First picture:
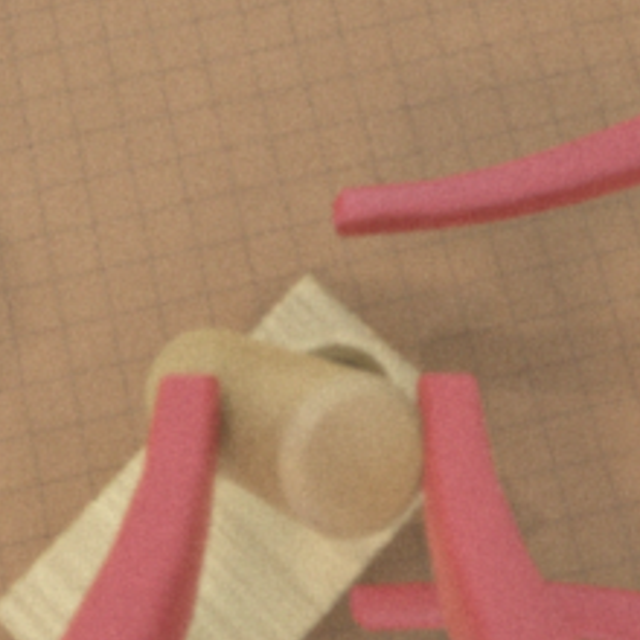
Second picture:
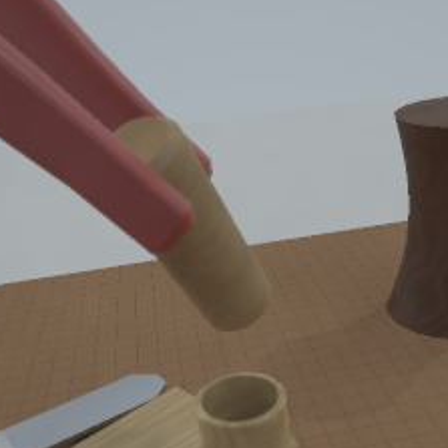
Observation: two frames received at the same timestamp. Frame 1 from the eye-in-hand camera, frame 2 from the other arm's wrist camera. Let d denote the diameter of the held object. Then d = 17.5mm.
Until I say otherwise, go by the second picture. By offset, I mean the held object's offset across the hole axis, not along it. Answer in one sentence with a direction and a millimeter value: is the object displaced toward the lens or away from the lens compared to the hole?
It is displaced 18.4 mm away from the lens.

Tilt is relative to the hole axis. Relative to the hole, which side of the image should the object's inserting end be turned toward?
Left

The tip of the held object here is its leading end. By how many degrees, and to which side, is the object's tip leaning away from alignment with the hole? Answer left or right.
18 degrees, right

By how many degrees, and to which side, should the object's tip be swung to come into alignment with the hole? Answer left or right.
18 degrees, left

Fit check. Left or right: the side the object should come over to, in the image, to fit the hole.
Left

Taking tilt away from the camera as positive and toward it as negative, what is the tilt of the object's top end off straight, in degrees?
-24°

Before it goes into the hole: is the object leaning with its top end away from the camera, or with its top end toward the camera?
toward
